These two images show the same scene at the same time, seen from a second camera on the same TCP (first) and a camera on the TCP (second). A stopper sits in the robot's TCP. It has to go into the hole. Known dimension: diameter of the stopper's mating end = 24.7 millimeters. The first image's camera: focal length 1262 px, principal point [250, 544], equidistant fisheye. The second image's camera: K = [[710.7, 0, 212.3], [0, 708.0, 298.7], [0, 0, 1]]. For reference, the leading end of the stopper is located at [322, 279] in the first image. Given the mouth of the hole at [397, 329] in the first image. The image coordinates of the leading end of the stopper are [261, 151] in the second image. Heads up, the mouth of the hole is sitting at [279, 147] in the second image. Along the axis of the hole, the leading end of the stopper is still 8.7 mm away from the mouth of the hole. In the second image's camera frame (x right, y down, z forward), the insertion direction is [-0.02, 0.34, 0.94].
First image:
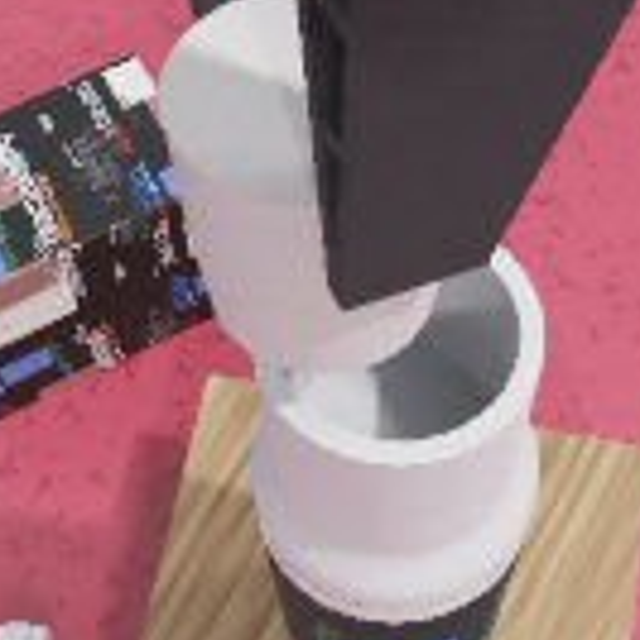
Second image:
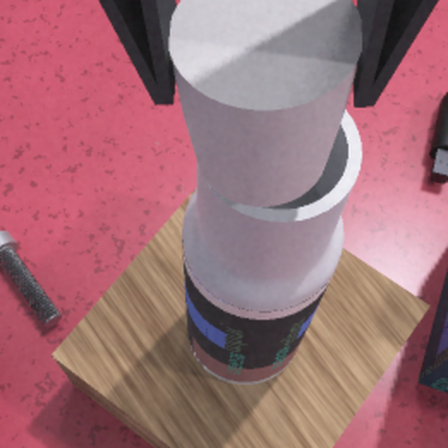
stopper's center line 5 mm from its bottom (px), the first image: [322, 248]
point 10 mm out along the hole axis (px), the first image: [398, 279]
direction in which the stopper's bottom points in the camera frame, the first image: [0.05, 0.41, 0.91]
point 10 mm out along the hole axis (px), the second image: [285, 115]
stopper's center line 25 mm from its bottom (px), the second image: [264, 41]
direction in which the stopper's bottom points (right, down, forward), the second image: [0.05, 0.41, 0.91]
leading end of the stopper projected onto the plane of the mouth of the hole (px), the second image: [257, 177]
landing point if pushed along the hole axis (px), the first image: [325, 323]
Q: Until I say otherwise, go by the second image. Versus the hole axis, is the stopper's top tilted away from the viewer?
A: yes
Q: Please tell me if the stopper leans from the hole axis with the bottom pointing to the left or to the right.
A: right
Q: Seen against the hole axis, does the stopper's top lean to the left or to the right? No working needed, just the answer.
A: left
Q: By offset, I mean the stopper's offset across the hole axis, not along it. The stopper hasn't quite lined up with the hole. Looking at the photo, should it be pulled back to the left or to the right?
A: It should be pulled back to the right.
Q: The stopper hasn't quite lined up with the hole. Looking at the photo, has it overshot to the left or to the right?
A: It has overshot to the left.
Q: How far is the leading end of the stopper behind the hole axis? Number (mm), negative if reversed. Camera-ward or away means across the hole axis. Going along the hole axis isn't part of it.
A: -6.8
